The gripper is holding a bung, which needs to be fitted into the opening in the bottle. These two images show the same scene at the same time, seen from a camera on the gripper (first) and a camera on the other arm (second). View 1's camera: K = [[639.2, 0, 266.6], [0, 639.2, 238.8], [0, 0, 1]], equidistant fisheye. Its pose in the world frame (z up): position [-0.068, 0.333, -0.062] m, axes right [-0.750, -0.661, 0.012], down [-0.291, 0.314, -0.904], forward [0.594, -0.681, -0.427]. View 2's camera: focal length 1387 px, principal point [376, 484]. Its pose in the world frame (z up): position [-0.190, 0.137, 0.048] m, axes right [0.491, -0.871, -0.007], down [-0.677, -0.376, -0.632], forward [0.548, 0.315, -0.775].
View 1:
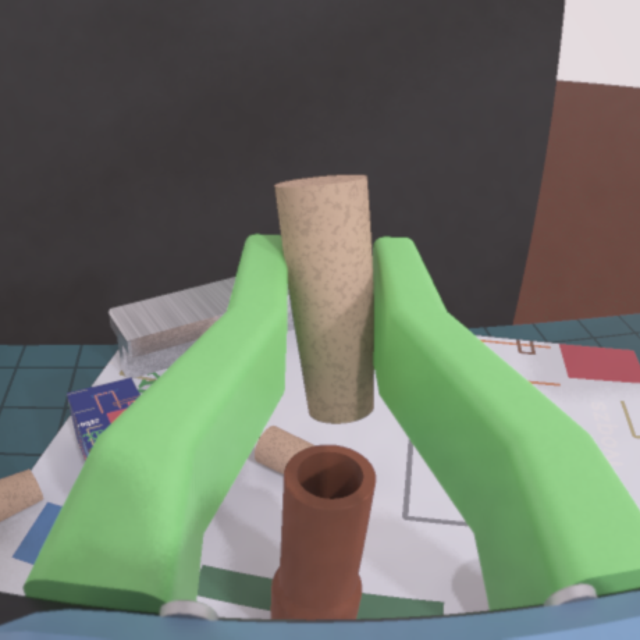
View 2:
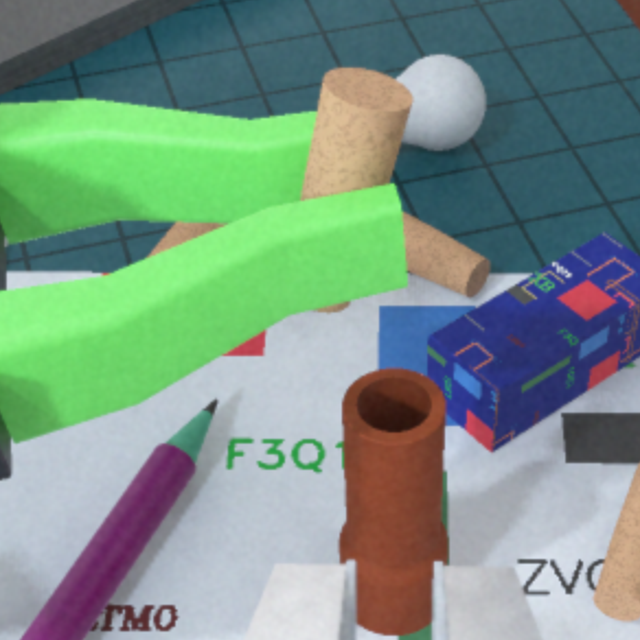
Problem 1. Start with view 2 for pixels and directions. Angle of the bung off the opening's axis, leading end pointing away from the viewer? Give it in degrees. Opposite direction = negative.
-10

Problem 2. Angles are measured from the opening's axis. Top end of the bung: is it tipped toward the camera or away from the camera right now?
away

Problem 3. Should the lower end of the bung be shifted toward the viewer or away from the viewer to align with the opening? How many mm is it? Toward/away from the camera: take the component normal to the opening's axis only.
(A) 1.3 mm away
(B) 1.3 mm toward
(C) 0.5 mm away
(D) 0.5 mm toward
A

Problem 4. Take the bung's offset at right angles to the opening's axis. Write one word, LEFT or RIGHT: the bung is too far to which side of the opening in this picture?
LEFT

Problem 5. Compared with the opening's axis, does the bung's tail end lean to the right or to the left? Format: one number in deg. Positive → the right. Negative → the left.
14

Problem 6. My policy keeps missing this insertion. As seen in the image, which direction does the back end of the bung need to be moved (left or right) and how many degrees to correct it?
Left, 14 degrees
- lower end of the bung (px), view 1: [341, 409]
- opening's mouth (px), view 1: [330, 474]
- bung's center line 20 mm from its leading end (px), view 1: [333, 313]
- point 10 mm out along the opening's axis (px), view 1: [333, 446]
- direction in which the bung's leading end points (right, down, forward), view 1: [0.11, 0.98, 0.17]
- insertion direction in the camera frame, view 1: [-0.01, 0.90, 0.43]
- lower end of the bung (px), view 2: [319, 294]
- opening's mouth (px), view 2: [394, 404]
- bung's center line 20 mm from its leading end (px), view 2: [339, 208]
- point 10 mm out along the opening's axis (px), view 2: [394, 373]
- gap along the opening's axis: 35.0 mm
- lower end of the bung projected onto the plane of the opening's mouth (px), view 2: [325, 410]
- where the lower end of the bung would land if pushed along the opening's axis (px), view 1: [328, 521]

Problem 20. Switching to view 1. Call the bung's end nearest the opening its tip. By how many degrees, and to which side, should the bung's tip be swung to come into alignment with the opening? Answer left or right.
9 degrees, left

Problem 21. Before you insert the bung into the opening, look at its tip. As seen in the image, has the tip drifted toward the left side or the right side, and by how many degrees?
The right side, 9 degrees
